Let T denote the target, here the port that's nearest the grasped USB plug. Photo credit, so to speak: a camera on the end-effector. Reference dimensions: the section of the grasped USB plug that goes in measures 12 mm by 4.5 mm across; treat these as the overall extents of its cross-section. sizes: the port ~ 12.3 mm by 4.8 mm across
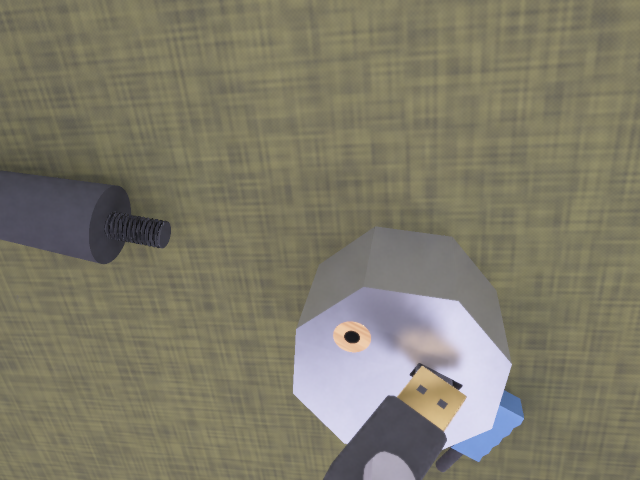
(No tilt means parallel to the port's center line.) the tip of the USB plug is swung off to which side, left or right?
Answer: right
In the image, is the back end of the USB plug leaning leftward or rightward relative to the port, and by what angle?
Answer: Leftward, 30°
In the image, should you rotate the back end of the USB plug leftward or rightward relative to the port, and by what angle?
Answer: Rightward, 30°
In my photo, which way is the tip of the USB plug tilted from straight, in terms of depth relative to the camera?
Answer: Toward the camera
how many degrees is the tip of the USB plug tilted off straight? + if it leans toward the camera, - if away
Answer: +7°
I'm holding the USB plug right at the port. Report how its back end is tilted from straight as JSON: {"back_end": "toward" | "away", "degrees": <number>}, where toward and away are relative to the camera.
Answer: {"back_end": "away", "degrees": 7}
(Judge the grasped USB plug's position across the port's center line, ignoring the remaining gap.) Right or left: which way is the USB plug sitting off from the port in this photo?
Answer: right
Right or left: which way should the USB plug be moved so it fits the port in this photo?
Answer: left
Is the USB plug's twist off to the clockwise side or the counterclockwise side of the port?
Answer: counterclockwise
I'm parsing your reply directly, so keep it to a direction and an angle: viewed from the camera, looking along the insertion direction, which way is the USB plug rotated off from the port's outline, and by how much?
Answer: counterclockwise 15°
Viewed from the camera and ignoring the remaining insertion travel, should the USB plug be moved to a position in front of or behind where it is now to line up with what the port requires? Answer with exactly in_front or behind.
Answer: behind
